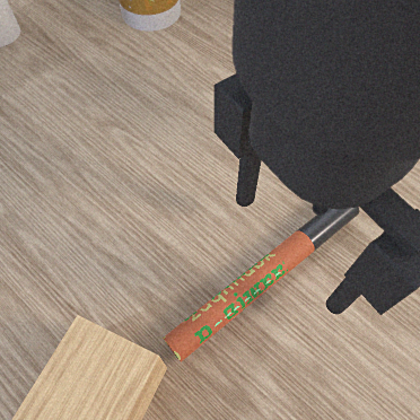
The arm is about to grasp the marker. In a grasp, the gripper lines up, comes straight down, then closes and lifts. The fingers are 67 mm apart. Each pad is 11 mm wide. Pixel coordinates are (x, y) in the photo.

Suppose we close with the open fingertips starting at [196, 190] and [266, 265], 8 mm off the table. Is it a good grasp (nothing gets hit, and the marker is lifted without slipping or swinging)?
No.
